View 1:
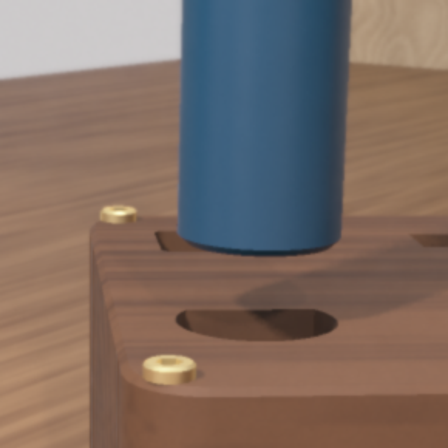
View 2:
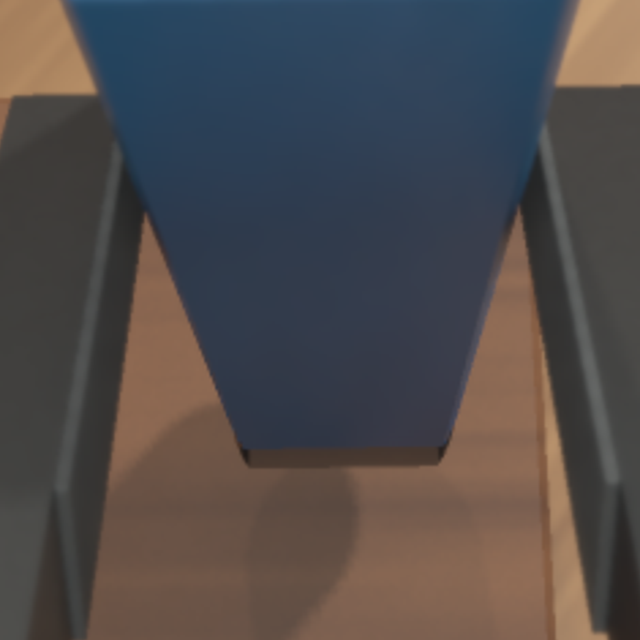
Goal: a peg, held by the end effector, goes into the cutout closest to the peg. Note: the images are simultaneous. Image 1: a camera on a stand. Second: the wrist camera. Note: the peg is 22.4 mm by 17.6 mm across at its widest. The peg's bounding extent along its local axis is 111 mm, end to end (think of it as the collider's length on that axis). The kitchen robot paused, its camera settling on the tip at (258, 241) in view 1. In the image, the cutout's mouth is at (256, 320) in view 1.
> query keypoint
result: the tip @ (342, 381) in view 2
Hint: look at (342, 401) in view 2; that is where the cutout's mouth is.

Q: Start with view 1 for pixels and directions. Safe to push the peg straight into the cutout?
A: Yes. It's lined up and straight, so push it straight in.
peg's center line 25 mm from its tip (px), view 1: (265, 56)
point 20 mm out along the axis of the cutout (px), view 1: (260, 176)
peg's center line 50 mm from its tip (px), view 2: (335, 244)
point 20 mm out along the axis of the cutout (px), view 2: (341, 362)
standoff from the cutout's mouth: 11.1 mm
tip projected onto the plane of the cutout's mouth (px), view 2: (342, 401)
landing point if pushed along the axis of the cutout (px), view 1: (256, 320)
